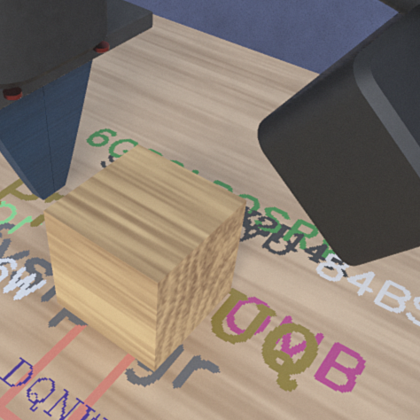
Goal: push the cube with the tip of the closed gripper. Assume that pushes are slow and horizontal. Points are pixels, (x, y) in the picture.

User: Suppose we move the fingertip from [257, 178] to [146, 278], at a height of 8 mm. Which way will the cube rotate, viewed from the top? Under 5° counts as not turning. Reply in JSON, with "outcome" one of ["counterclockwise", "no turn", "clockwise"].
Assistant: {"outcome": "no turn"}
